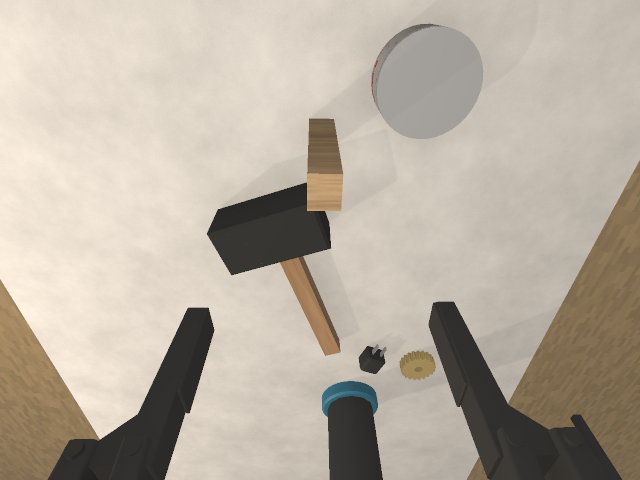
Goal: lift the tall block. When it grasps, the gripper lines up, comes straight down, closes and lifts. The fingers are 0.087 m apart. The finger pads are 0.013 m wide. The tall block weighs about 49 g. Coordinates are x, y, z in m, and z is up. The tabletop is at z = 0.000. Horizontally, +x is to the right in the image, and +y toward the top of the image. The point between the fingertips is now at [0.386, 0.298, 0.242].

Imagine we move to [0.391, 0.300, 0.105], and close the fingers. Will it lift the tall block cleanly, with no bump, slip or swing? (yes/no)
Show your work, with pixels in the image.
Open fingertips: [263, 174] and [385, 171]
Their height above the table: 0.105 m
Way in: clear.
The fingers overlap it by 0.023 m from their tips.
Width at the pads: 0.023 m
Once gripped, the pads press on it head-on.
Weight: about 49 g
Center of mass: [322, 157], 0.004 m horizontally from the middle of where it's gripped
The pads can hold that.
Answer: yes
